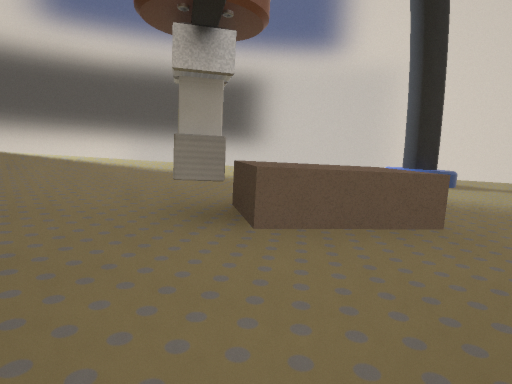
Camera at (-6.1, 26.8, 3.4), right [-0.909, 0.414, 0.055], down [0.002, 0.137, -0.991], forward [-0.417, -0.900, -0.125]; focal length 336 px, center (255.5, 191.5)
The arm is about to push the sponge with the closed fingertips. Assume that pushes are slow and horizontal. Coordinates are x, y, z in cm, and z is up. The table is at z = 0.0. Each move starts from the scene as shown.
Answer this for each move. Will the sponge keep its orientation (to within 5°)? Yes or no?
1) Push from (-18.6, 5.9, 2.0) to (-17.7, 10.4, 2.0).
Yes
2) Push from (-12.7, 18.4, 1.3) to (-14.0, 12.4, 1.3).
No
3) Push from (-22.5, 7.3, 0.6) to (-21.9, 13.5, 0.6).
No
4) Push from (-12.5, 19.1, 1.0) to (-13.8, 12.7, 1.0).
No
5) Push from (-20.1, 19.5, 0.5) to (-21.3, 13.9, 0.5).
No
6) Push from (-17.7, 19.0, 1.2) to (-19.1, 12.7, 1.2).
No
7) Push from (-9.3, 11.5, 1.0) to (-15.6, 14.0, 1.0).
No
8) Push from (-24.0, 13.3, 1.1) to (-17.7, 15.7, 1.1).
No
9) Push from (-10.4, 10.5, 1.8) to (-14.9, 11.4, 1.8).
Yes
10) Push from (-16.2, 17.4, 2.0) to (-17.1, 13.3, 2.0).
Yes
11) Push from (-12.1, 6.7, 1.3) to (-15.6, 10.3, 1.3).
Yes
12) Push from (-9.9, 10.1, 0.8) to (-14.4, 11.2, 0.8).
Yes
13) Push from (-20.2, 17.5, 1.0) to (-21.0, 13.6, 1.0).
No
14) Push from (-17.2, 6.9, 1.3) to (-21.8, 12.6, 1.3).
No
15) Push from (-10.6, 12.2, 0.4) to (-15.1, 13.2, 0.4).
No
